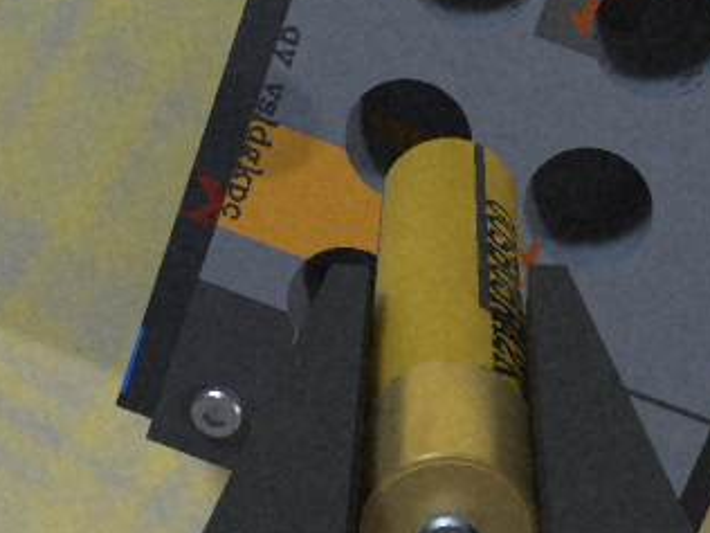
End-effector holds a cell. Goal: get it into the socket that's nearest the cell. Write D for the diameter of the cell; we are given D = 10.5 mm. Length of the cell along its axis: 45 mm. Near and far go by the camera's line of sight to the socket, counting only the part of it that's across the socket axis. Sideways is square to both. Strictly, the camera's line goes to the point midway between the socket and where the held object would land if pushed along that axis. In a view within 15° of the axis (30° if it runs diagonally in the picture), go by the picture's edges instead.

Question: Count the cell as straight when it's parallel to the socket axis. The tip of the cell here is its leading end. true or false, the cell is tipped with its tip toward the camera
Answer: true
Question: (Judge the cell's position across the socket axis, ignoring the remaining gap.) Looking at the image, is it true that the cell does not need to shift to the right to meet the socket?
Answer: Yes
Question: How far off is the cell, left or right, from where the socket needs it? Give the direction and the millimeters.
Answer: 4.9 mm right
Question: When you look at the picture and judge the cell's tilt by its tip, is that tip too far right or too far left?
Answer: The tip is too far left.
